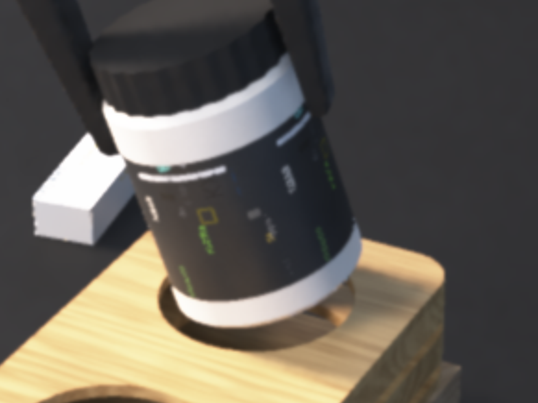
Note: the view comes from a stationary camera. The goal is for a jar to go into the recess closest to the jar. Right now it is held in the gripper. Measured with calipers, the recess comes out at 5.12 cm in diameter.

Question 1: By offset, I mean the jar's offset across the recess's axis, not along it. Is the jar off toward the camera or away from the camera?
toward the camera

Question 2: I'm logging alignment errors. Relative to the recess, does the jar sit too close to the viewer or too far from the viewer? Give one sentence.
It sits too close to the viewer.

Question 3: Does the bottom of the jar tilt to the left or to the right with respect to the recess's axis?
right

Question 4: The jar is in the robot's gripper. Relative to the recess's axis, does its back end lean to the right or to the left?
left

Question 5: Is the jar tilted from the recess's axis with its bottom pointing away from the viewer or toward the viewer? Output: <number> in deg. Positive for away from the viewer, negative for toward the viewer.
-3

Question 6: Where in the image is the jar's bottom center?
(271, 276)

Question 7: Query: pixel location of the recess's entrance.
(255, 294)

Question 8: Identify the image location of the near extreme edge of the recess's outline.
(256, 352)

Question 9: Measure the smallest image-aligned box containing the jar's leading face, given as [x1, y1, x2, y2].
[187, 227, 356, 327]

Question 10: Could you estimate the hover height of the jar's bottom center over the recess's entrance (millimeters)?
8.1

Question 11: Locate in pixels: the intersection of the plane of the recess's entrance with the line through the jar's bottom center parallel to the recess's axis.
(271, 302)
